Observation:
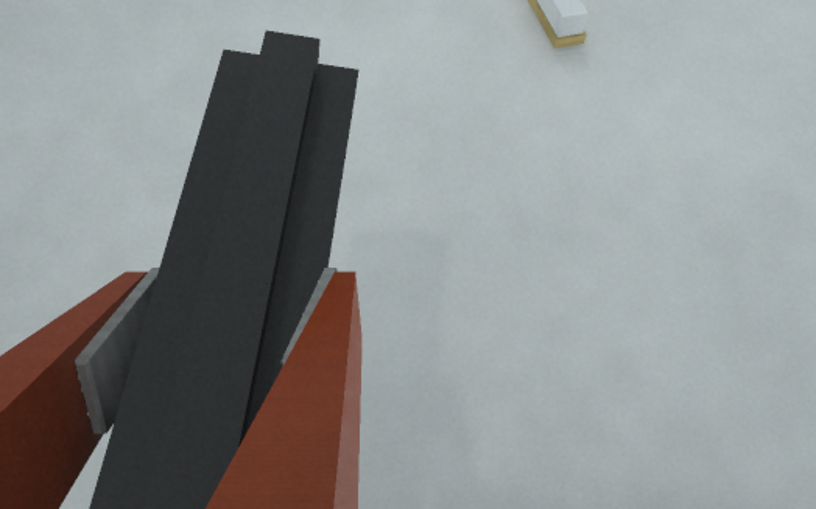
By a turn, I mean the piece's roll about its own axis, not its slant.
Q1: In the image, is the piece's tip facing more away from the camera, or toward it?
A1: away
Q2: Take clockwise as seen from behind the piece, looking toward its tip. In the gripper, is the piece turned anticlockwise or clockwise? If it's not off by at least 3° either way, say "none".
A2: clockwise
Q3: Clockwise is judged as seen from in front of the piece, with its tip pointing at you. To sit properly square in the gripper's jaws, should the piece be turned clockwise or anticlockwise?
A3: clockwise
